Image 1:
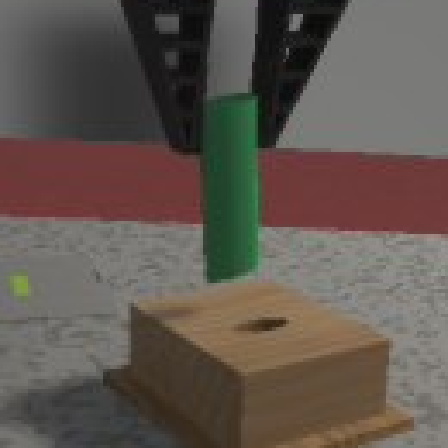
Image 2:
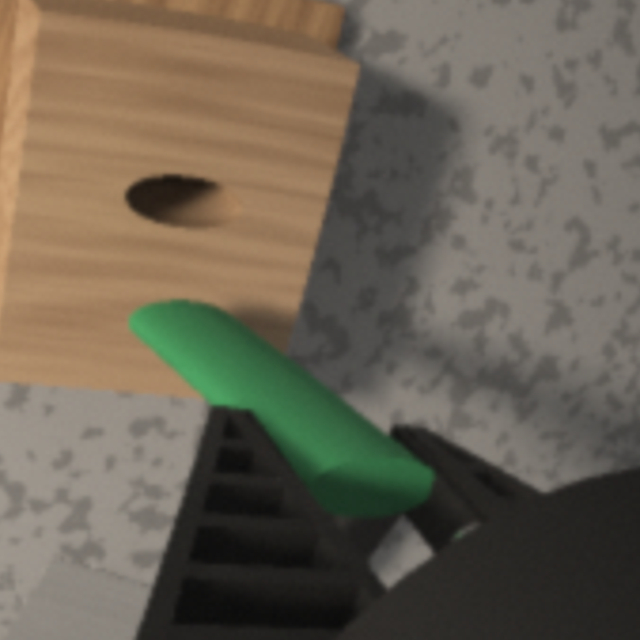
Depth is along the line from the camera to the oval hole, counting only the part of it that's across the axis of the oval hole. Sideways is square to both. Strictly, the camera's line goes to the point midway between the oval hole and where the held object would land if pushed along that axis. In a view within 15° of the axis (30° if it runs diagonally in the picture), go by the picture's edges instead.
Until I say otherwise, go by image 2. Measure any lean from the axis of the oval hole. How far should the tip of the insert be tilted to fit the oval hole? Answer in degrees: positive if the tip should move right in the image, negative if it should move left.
+12°
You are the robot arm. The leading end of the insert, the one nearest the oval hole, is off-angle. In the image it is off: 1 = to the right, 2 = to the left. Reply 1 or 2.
2
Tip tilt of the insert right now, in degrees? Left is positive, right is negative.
+12°
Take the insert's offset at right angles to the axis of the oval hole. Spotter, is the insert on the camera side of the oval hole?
No
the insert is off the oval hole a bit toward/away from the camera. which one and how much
away, 13.2 mm
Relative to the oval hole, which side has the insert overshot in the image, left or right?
Left
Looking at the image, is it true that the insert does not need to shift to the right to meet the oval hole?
No
